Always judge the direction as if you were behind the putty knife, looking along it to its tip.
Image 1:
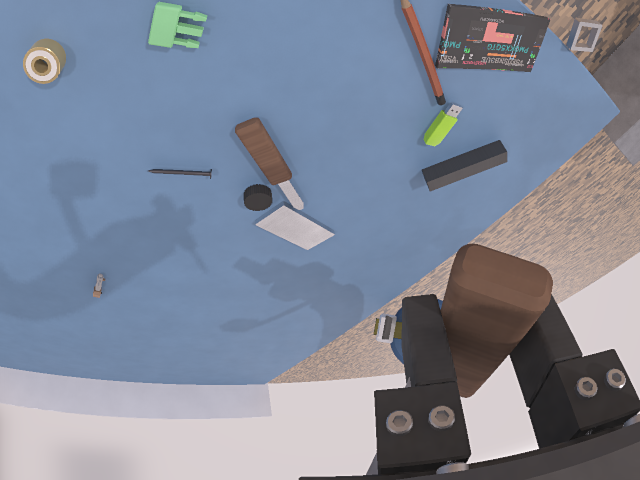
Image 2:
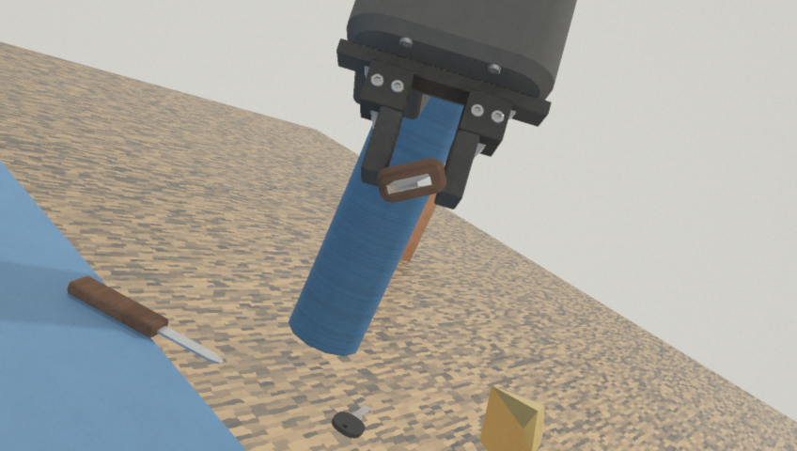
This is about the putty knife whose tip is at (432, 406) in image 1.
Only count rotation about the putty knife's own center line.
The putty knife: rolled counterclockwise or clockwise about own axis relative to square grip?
Clockwise
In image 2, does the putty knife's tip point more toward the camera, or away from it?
Toward
